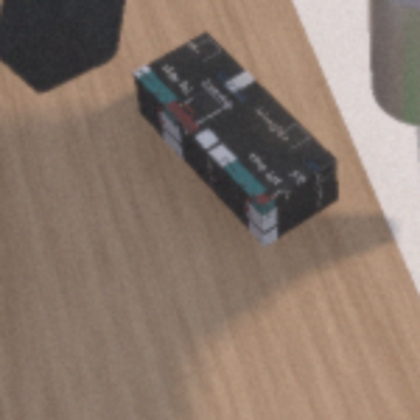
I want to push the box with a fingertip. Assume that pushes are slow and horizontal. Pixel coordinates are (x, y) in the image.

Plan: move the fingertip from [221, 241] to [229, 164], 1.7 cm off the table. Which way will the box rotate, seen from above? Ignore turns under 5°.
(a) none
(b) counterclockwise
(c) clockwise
b
